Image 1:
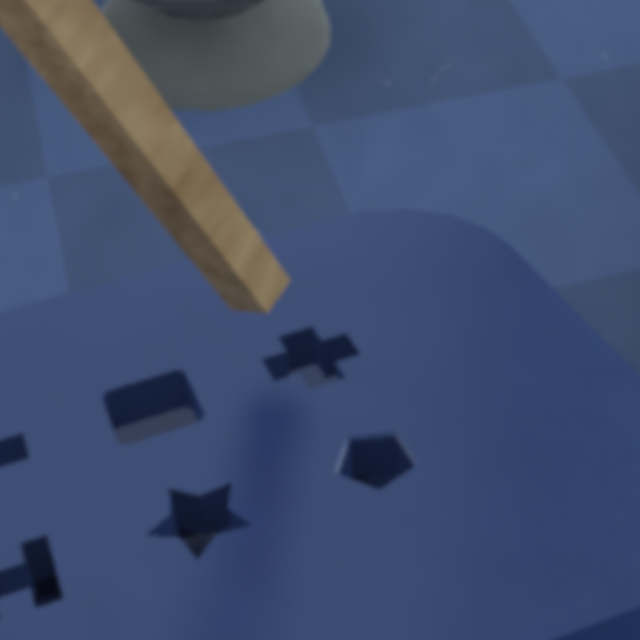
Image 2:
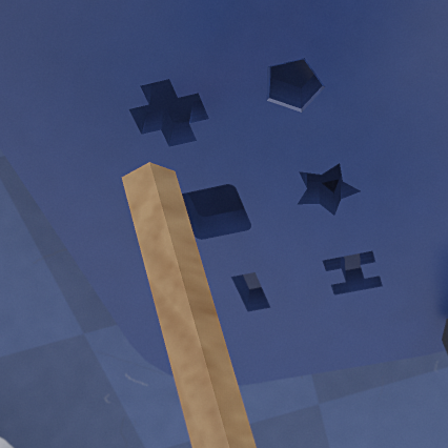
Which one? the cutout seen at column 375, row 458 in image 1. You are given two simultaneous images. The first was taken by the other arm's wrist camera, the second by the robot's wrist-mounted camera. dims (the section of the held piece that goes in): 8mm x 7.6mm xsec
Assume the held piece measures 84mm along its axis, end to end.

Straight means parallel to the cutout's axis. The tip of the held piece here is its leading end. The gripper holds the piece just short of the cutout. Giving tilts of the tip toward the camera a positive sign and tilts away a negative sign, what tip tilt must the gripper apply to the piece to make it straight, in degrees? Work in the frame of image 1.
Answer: +19°
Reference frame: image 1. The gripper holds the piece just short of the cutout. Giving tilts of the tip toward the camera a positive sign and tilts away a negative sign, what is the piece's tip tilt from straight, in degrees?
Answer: -19°
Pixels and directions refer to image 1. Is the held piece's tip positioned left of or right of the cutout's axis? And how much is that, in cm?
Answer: Left, 1.10 cm
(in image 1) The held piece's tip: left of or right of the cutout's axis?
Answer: Left
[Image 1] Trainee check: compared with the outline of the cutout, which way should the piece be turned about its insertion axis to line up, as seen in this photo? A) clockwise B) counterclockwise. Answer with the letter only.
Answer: A
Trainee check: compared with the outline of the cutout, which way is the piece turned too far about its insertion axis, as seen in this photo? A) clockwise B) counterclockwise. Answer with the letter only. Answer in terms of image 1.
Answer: B
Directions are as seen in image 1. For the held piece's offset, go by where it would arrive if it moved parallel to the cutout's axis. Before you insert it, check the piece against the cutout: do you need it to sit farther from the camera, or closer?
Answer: Closer
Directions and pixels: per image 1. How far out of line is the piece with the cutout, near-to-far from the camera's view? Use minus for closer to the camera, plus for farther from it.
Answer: +21.4 mm
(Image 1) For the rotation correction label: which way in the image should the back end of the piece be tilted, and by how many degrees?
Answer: Right, 17°
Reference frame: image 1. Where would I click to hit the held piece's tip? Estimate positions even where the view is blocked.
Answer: [258, 287]
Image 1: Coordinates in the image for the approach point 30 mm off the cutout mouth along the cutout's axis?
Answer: [356, 226]
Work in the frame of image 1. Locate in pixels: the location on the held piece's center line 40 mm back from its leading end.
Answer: [88, 63]
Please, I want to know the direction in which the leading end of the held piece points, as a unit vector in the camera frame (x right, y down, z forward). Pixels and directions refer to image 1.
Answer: [0.38, 0.50, 0.78]
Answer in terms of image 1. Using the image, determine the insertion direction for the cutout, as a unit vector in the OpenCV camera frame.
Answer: [0.11, 0.80, 0.59]
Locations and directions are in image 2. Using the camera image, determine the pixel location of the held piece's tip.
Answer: [148, 179]
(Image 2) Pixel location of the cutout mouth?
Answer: [293, 85]
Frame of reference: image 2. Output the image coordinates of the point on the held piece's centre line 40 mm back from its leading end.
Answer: [216, 426]
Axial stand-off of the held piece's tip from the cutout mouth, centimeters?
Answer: 0.94 cm
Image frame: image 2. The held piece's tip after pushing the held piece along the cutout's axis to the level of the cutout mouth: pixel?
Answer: [156, 142]
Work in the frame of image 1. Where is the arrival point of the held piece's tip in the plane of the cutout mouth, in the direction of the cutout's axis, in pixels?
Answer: [267, 349]
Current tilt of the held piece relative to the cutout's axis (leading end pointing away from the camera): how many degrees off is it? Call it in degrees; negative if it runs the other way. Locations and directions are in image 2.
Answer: -15
